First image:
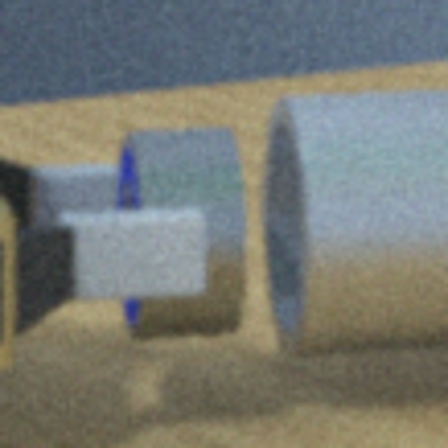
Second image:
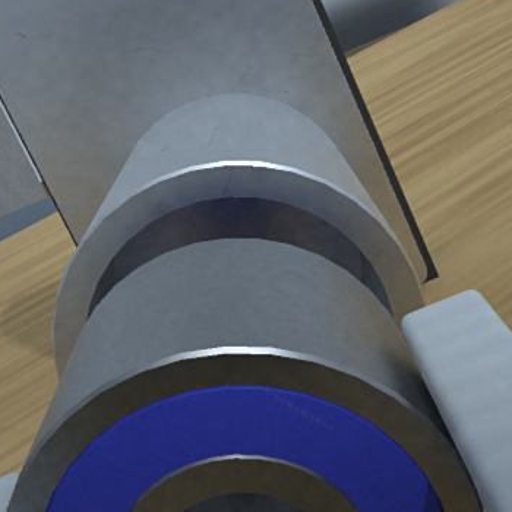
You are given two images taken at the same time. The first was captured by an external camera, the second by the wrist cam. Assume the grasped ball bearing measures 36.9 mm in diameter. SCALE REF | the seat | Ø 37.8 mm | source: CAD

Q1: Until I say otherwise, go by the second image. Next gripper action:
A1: It's lined up and straight, so push it straight in.
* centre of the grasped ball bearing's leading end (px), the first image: [230, 230]
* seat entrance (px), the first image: [283, 226]
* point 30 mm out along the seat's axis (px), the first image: [118, 235]
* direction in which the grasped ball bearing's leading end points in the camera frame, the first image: [0.97, 0.00, 0.26]
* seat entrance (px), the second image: [239, 345]
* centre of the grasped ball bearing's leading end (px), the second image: [240, 403]
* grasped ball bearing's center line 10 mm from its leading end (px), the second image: [242, 482]
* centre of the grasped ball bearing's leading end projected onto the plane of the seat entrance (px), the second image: [238, 347]
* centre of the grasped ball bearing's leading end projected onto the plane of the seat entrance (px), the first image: [283, 227]
